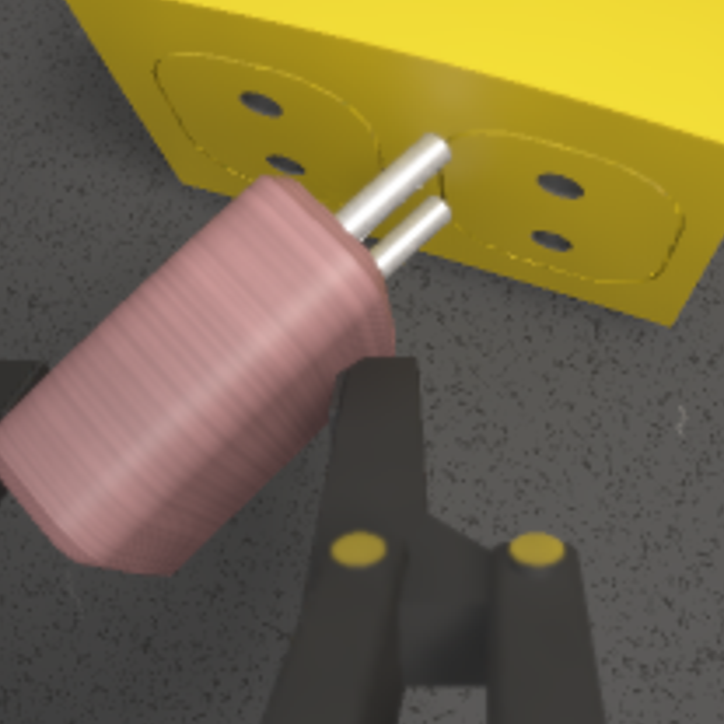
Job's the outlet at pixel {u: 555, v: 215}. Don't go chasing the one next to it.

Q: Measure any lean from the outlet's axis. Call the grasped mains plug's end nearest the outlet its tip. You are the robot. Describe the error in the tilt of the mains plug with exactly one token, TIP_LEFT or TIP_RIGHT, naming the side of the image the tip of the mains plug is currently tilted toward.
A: TIP_RIGHT
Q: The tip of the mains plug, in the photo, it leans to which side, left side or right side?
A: right
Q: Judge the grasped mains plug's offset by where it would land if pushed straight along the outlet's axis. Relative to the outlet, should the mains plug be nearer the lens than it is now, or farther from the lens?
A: Farther
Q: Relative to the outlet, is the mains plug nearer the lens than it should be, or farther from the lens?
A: Nearer
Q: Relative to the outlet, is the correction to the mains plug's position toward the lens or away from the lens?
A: Away from the lens
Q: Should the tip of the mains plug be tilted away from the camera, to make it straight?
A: Yes
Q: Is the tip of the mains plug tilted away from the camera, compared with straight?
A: No
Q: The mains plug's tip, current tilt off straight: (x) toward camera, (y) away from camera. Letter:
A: x
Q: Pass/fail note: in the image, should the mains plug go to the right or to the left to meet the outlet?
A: To the right
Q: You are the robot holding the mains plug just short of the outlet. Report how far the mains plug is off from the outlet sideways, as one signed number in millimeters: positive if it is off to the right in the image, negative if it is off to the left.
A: -15.8 mm
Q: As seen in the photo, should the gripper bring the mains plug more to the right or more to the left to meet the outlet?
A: It should bring it more to the right.
